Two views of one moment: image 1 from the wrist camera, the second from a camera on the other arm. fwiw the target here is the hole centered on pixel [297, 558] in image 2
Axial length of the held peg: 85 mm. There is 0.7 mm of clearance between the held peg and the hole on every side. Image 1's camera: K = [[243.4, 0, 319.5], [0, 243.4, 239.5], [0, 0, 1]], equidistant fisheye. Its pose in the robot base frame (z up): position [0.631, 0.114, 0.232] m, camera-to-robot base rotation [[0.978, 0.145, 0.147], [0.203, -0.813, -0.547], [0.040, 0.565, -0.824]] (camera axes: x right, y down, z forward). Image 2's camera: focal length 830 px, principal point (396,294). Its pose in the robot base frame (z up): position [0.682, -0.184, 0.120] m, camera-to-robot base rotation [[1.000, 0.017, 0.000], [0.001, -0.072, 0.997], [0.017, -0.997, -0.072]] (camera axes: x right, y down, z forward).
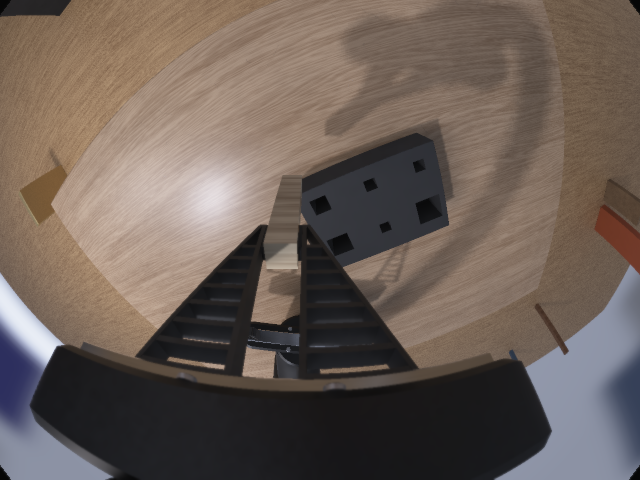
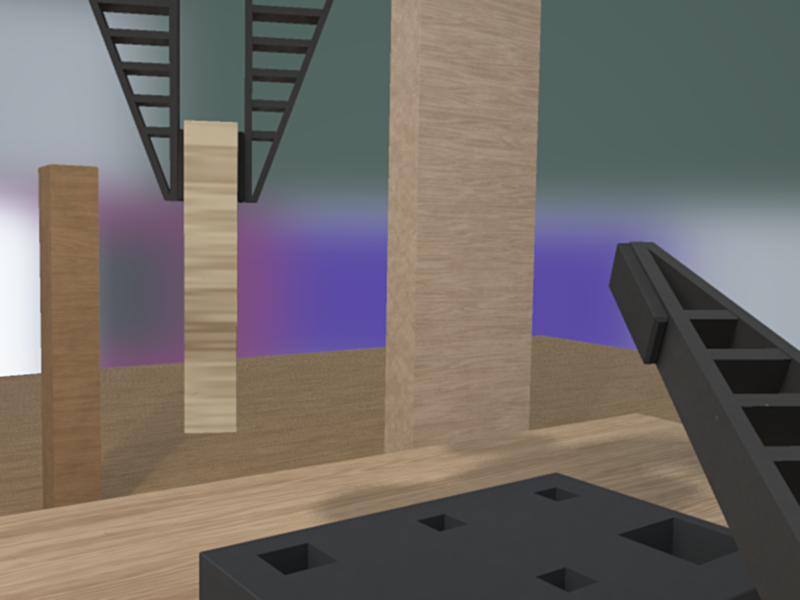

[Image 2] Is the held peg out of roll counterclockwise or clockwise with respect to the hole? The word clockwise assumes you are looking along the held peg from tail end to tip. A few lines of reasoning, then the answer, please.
Across its tip, its midline runs from (186,427) to (236,426)
Matched to the hole, that would run from (188,429) to (234,423)
So it's rolled about 26° clockwise
Final answer: clockwise
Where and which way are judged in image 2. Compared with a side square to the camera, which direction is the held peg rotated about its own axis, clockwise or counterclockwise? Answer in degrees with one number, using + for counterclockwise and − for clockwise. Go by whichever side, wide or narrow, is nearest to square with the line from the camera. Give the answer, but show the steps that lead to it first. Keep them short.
Across its tip, its midline runs from (186,427) to (236,426)
Square to the camera, that would run from (186,427) to (236,425)
So it's rolled about 2° clockwise
Final answer: -2
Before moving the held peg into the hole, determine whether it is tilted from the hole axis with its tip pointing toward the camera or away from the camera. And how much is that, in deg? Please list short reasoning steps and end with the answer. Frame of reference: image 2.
If it were straight, the held peg would be seen about 77° from end-on
It's seen about 77° from end-on
Its tail end leans 77 - 77 = 0°
Final answer: 0°
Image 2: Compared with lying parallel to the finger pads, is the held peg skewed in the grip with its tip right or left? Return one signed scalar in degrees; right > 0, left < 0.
0
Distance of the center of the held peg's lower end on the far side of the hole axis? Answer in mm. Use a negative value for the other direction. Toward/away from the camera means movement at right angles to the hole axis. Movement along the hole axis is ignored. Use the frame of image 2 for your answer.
+30.9
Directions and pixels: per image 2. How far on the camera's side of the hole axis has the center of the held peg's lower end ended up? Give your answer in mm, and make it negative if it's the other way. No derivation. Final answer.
-30.9
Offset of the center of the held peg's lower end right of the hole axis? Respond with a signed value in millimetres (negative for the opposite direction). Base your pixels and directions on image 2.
-22.8
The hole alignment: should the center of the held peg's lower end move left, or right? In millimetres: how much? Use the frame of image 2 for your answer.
right, 22.8 mm
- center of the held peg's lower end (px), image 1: (292,184)
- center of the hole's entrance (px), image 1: (320,205)
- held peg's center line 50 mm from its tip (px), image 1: (286,217)
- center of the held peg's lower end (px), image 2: (211,426)
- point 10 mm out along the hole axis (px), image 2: (297,519)
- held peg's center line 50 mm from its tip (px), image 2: (211,250)
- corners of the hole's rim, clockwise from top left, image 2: (256,555), (308,542), (338,561), (285,575)
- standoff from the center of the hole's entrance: 27.3 mm
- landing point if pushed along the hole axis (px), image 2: (211,520)
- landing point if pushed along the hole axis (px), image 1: (294,172)
